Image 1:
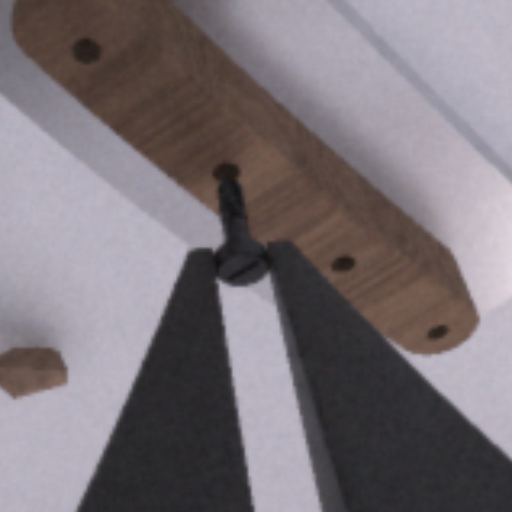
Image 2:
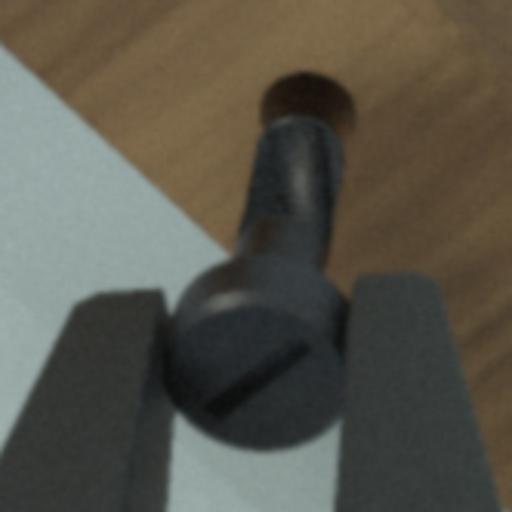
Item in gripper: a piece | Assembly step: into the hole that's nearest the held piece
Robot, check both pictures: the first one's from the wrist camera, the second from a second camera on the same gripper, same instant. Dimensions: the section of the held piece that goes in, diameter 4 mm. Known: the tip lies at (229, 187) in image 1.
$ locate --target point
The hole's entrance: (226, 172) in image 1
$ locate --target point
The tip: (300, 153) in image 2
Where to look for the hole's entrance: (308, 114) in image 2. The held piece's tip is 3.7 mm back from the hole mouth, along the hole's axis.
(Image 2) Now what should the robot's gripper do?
It's lined up and straight, so push it straight in.
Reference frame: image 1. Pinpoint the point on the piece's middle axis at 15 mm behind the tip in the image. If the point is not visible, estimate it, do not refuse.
(240, 254)
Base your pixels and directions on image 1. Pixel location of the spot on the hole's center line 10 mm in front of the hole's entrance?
(233, 214)
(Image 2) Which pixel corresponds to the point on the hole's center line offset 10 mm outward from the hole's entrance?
(288, 224)
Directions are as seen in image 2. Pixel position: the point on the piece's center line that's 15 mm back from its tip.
(266, 331)
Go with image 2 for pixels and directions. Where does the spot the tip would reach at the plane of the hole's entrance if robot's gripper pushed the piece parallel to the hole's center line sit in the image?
(307, 115)
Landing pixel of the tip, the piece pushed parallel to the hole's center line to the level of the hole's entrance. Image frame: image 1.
(226, 172)
